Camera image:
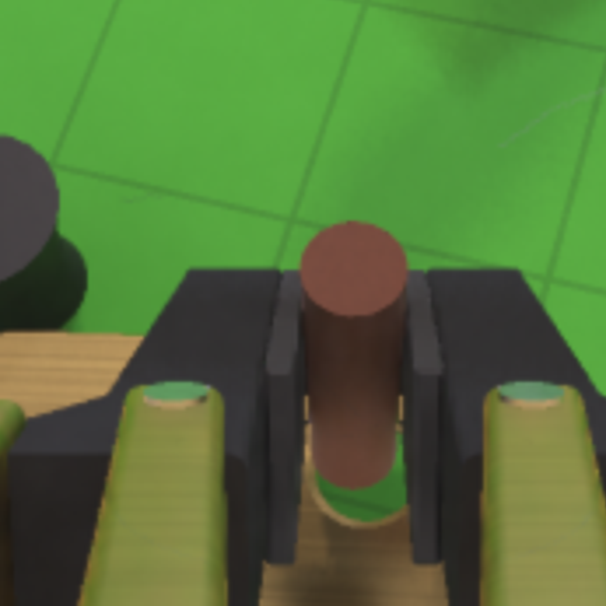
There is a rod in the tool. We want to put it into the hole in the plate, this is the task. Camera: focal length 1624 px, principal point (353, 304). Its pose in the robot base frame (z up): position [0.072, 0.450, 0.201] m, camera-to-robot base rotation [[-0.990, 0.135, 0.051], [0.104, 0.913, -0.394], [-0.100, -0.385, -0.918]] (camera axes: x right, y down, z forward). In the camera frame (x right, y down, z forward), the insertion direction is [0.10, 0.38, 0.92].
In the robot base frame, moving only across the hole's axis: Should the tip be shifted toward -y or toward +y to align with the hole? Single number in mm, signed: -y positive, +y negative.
0.2
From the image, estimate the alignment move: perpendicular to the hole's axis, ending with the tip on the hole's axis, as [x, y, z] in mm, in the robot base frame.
[-0.7, -0.2, 0.0]
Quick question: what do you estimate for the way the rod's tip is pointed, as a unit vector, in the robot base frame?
[0.11, 0.07, -0.99]
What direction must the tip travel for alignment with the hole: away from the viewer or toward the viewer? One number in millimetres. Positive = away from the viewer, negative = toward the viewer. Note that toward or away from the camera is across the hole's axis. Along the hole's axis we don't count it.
0.0
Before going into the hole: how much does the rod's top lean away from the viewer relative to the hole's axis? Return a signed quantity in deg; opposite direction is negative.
3
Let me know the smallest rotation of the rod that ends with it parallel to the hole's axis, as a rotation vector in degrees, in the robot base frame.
[-4, 6, 0]
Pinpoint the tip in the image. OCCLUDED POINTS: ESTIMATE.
(353, 449)
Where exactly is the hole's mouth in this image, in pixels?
(366, 468)
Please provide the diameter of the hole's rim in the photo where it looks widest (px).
104 px
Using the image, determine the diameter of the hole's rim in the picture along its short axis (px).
99 px
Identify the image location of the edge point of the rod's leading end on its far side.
(341, 411)
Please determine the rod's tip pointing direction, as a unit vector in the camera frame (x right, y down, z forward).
[0.00, 0.46, 0.89]
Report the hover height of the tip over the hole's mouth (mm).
8.4 mm
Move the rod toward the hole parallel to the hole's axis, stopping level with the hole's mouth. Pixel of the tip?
(360, 470)
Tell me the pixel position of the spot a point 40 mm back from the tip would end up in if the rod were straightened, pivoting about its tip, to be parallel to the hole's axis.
(309, 314)
